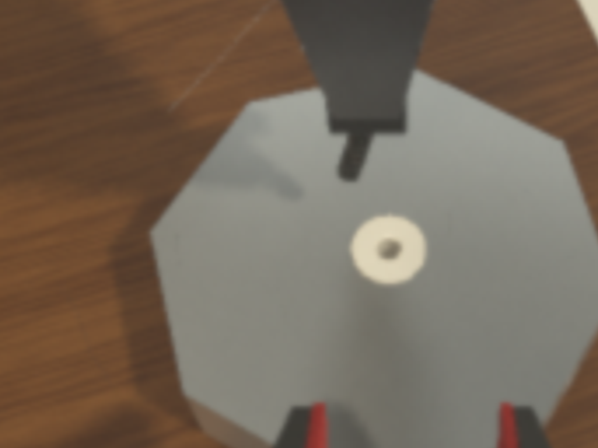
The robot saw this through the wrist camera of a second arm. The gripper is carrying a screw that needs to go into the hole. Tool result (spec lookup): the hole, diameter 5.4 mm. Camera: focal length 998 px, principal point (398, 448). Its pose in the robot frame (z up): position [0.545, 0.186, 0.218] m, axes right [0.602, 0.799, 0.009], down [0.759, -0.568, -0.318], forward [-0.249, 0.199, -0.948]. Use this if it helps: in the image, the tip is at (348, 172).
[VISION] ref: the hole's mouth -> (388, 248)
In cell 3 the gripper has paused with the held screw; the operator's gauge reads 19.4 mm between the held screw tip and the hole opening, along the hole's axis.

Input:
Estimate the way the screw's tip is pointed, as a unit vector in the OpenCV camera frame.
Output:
[-0.23, 0.30, 0.93]
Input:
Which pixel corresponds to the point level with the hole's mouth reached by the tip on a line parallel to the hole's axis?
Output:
(351, 222)
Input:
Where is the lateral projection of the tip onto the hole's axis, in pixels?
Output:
(388, 200)
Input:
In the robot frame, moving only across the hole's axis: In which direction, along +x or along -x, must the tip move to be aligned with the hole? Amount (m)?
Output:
0.0102 m +x
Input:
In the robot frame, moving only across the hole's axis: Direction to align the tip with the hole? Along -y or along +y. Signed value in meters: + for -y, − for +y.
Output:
-0.0028
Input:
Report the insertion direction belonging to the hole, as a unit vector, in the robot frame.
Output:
[0.00, 0.00, -1.00]
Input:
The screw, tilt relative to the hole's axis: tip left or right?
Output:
left
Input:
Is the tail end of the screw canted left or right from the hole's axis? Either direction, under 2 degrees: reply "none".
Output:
right
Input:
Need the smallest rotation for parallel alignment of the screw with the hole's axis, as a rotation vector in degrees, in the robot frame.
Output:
[10, -8, 0]
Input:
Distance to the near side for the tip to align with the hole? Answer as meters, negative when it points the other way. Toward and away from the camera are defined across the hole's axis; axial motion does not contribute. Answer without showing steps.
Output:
0.0067
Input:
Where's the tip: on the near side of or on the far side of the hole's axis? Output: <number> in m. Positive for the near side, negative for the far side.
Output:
-0.0067
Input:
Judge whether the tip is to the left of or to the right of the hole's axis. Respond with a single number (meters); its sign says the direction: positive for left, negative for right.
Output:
0.0081
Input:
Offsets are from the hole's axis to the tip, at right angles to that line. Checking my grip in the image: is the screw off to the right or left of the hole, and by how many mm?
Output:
Left, 8.1 mm
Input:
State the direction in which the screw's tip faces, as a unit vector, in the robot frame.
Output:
[-0.15, -0.17, -0.97]
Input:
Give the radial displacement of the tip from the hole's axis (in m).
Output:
0.0105
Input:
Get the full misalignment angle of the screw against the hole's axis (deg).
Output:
13
